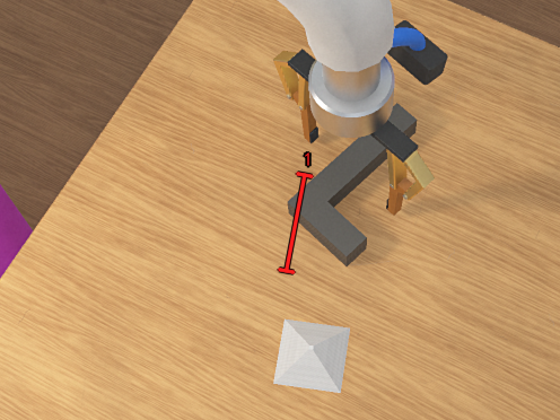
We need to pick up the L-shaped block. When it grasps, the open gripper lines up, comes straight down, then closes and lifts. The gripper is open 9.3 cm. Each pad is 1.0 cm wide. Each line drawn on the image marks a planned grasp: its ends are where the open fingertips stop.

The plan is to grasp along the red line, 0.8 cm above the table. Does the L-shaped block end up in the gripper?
No
